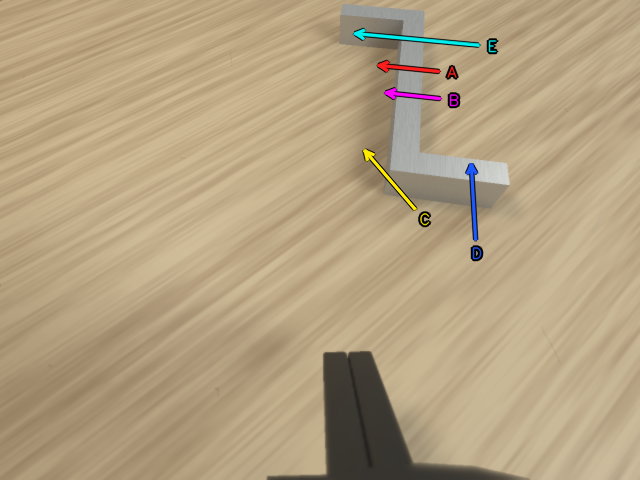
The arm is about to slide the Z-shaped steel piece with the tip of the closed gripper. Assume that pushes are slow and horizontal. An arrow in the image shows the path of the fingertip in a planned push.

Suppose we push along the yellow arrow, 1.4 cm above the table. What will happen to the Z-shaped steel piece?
It slides, and turns clockwise by about 10° (seen from above).
